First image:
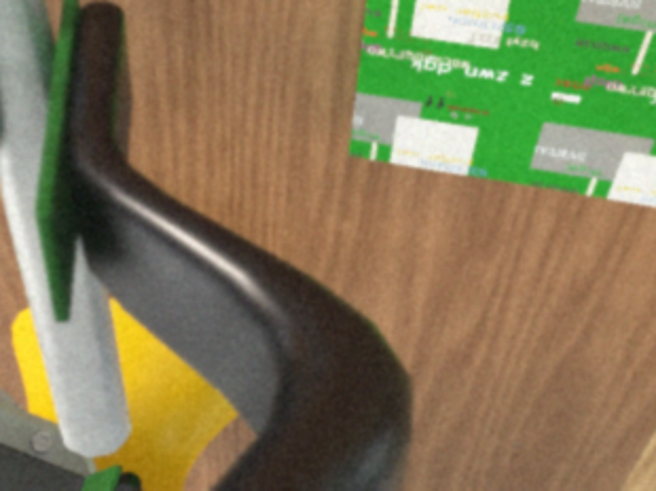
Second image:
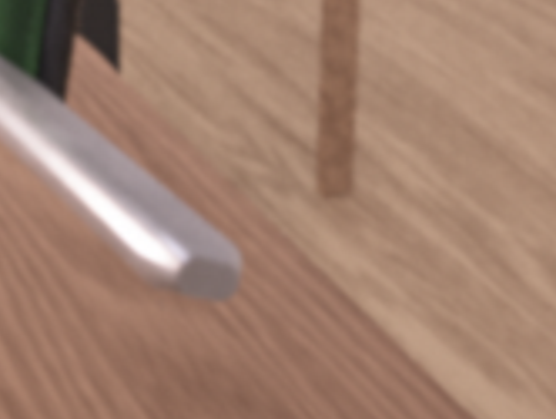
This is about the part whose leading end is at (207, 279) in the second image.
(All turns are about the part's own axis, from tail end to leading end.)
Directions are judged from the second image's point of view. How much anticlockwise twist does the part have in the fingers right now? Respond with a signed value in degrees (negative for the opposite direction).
-9

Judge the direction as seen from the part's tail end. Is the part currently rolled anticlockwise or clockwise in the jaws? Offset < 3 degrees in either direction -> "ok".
anticlockwise

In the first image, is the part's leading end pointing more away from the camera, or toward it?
away

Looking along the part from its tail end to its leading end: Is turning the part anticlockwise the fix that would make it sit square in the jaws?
no

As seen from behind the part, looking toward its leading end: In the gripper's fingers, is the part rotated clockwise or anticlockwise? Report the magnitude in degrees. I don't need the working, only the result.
anticlockwise, 9 degrees
